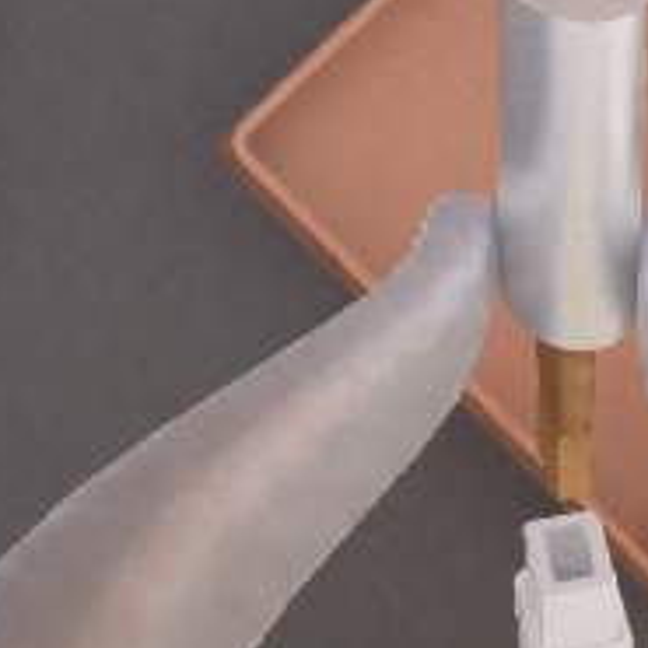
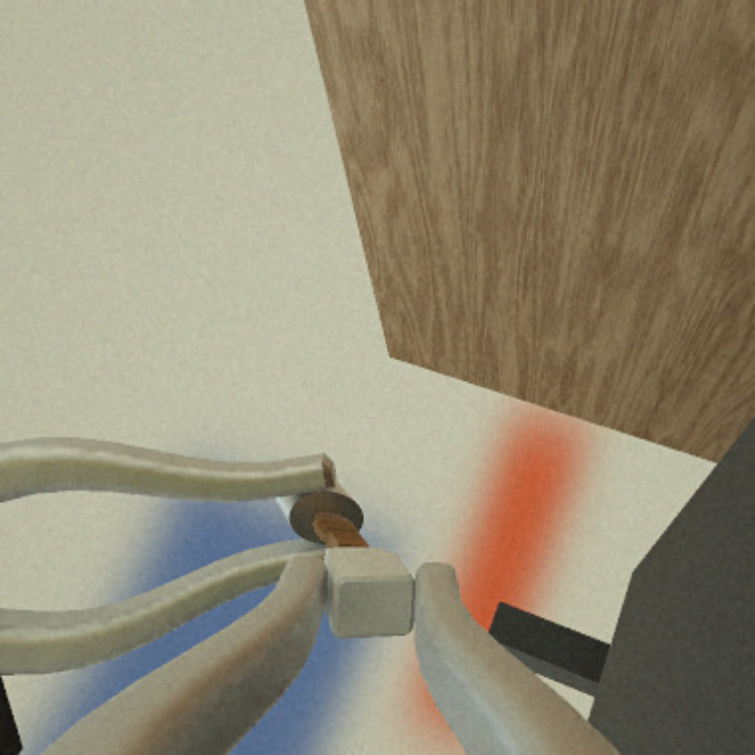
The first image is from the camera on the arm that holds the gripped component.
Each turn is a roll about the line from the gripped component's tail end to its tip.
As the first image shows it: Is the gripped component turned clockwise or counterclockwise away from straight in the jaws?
counterclockwise
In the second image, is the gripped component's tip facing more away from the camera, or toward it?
toward
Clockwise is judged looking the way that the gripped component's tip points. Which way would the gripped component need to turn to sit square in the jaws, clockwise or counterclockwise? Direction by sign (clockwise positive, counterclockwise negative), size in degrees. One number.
+21
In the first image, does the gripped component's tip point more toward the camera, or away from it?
away
